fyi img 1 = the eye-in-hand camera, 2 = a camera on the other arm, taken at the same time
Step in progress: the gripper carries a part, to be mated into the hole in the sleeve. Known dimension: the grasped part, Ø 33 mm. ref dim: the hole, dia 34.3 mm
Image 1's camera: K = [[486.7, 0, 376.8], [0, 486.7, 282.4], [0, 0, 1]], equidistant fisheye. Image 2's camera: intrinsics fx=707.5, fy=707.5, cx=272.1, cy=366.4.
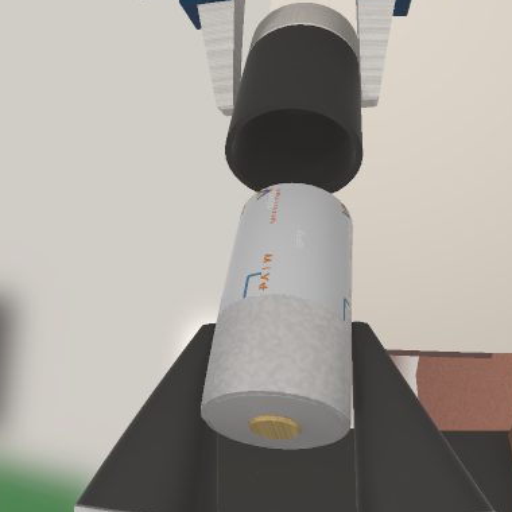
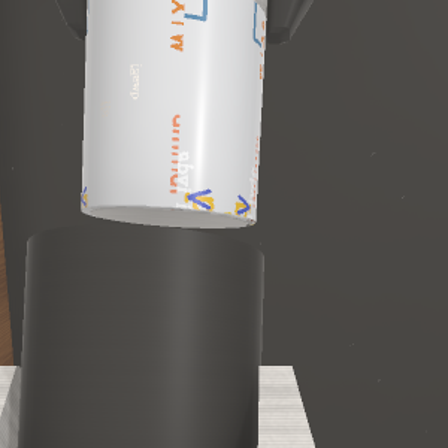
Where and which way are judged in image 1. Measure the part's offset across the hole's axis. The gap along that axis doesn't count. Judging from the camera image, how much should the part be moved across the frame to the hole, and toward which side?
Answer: 2.3 mm toward the left
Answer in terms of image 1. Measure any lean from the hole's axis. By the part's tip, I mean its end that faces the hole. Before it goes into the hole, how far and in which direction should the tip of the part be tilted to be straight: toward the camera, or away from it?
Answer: 8.3° toward the camera
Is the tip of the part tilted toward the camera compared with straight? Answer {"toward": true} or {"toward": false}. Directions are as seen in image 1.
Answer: {"toward": false}
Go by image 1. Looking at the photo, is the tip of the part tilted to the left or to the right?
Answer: To the right.
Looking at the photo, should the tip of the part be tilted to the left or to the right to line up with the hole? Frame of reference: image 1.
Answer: To the left.
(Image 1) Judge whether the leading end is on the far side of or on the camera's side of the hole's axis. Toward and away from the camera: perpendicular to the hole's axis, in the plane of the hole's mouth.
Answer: Far side
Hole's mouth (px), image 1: (293, 156)
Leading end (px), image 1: (296, 226)
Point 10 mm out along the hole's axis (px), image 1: (291, 183)
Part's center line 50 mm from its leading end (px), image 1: (278, 380)
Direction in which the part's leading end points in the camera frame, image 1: [-0.02, -0.78, 0.63]
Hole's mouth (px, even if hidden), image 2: (149, 254)
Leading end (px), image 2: (169, 219)
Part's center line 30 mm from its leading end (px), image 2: (176, 57)
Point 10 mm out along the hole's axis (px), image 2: (151, 194)
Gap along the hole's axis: 10.6 mm
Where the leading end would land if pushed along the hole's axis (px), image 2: (168, 274)
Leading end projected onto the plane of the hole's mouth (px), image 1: (298, 198)
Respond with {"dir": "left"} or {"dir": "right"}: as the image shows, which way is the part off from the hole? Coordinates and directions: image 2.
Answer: {"dir": "right"}
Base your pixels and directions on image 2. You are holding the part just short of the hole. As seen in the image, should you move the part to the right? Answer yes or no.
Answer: No
